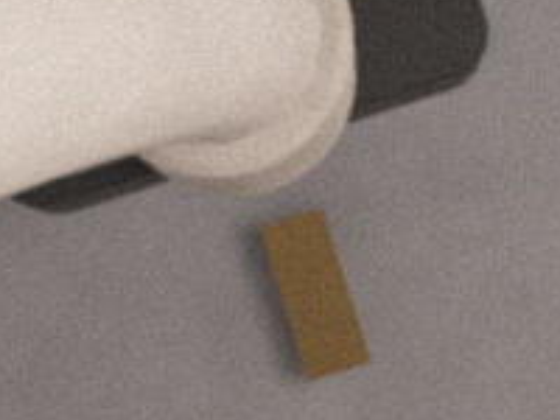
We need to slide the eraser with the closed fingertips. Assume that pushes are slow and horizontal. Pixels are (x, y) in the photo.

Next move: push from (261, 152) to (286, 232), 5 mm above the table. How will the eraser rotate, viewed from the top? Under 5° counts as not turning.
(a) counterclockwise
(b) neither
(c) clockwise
b
